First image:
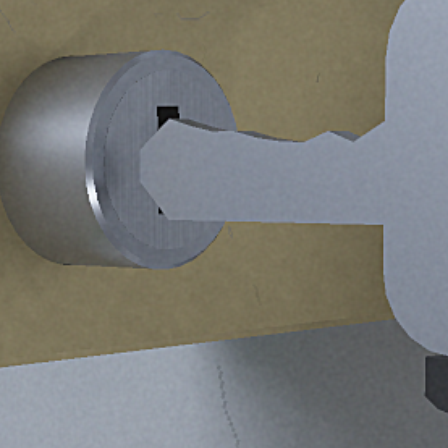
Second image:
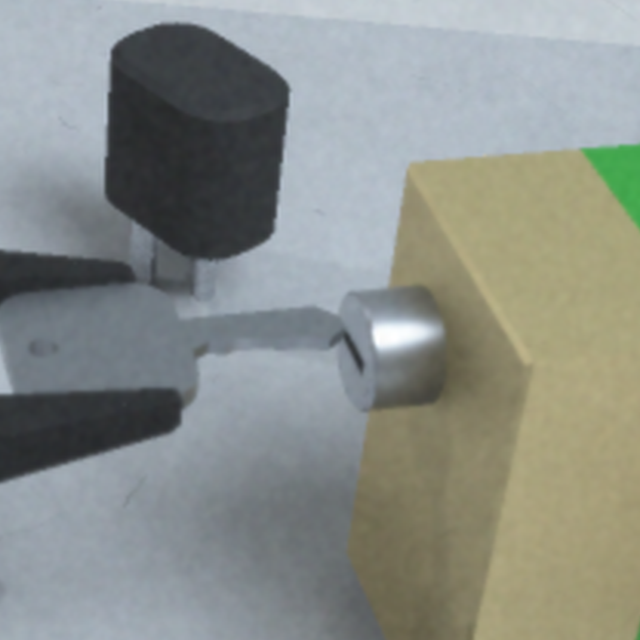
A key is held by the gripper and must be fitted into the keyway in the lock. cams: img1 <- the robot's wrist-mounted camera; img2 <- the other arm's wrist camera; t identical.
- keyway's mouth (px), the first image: (168,160)
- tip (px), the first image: (150,165)
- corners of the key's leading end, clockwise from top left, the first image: (140,149), (160,149), (159,181), (140,181)
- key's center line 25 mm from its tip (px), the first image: (422,163)
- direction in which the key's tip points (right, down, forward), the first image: [-0.58, -0.05, 0.81]
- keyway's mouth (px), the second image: (354,351)
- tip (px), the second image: (342,327)
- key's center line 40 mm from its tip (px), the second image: (66,354)
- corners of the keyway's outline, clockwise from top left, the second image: (346,327), (364,362), (362,376), (344,341)
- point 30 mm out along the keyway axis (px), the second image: (151,372)
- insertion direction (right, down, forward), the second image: [0.96, -0.11, 0.26]
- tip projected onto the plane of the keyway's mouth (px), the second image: (357,325)
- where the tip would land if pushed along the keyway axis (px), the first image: (128,165)
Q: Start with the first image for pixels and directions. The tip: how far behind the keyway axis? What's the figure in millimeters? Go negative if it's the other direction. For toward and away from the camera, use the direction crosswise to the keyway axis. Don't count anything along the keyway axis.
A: -4
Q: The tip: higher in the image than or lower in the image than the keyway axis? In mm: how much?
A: 0 mm
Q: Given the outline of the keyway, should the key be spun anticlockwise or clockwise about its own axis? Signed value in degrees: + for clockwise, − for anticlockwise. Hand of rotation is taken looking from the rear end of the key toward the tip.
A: -2
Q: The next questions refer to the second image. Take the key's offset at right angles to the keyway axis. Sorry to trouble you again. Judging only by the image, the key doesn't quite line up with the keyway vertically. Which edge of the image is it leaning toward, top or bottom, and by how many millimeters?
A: Top, 4 mm
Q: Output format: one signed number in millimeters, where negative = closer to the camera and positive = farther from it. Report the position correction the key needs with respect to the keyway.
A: 3
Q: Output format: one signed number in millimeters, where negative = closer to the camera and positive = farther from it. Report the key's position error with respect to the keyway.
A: -3
